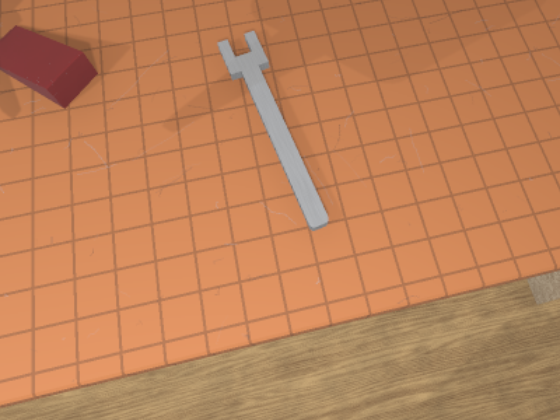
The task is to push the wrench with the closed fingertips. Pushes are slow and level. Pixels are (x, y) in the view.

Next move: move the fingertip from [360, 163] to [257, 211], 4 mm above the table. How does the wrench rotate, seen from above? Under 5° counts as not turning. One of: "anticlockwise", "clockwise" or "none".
clockwise
